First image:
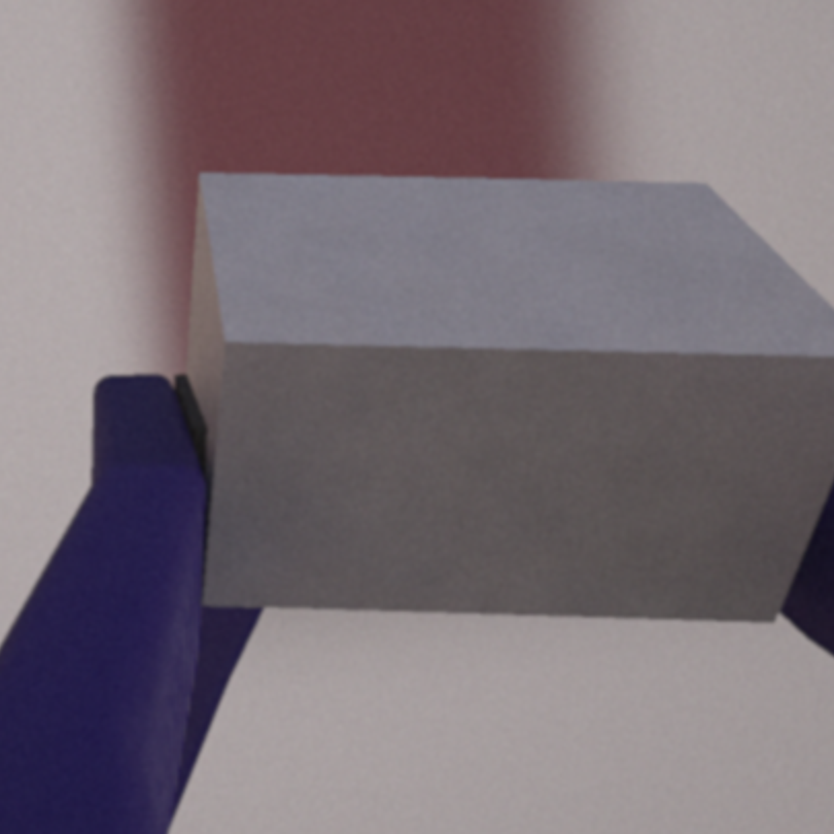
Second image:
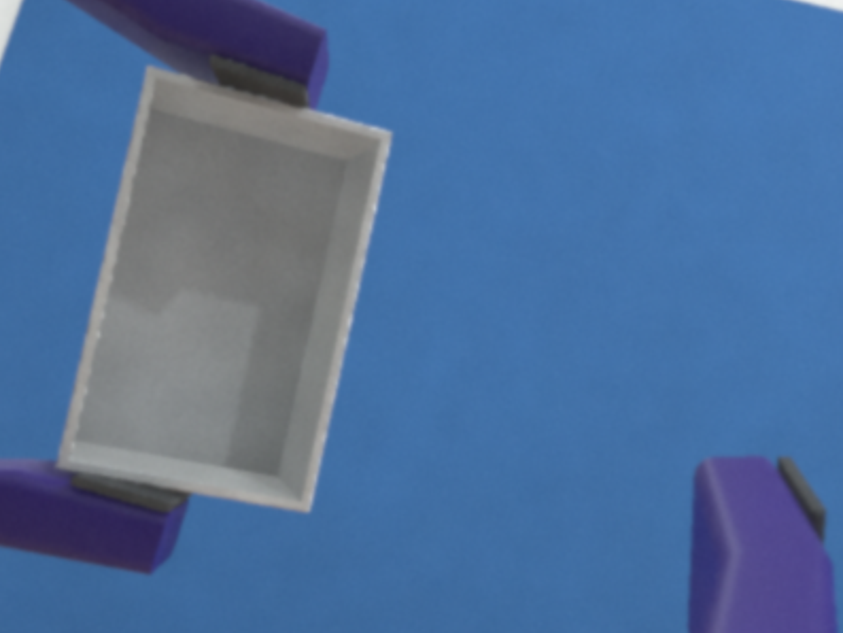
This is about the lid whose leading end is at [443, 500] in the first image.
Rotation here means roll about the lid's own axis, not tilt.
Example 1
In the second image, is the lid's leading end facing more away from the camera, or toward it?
toward
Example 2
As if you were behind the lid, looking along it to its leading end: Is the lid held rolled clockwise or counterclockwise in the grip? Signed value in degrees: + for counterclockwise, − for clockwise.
-5
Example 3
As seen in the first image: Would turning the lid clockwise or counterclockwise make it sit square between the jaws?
counterclockwise
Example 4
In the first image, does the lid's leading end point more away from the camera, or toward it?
away
